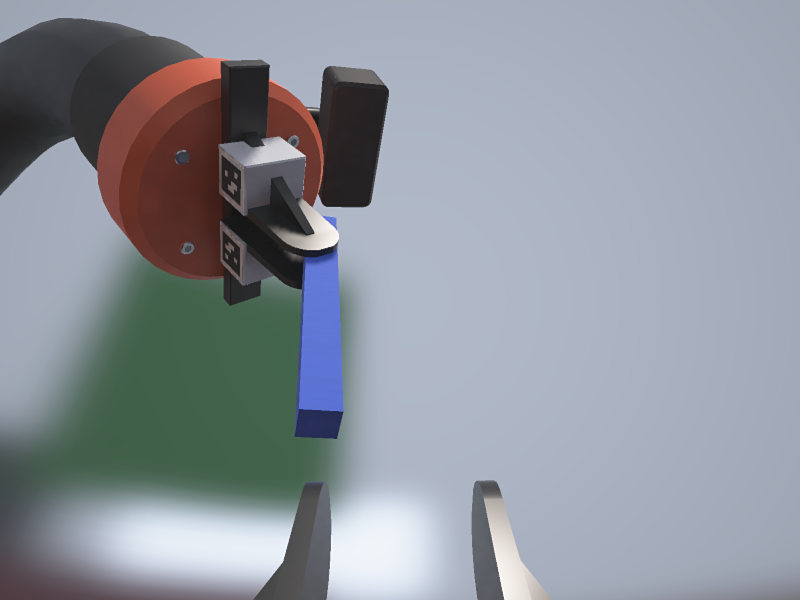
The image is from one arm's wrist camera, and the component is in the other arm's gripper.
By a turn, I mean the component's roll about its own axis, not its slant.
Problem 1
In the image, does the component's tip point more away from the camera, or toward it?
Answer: Toward
